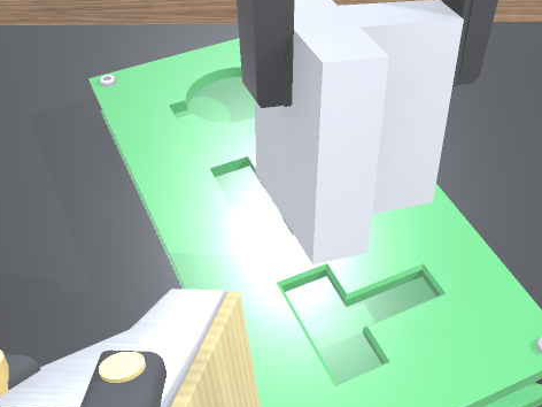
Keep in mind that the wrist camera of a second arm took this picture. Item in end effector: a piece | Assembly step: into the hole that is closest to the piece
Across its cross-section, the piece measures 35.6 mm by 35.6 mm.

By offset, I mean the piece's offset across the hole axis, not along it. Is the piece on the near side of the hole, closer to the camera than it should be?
No
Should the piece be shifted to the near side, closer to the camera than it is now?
Yes
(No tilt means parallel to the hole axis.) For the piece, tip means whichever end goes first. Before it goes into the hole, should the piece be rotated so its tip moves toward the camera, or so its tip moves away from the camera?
It should be rotated so its tip moves away from the camera.
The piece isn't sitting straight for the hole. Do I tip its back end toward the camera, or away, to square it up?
Toward
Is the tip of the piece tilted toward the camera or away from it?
toward
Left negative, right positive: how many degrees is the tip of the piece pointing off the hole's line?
-9°
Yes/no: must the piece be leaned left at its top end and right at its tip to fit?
yes
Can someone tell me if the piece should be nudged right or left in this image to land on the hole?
It should be nudged right.
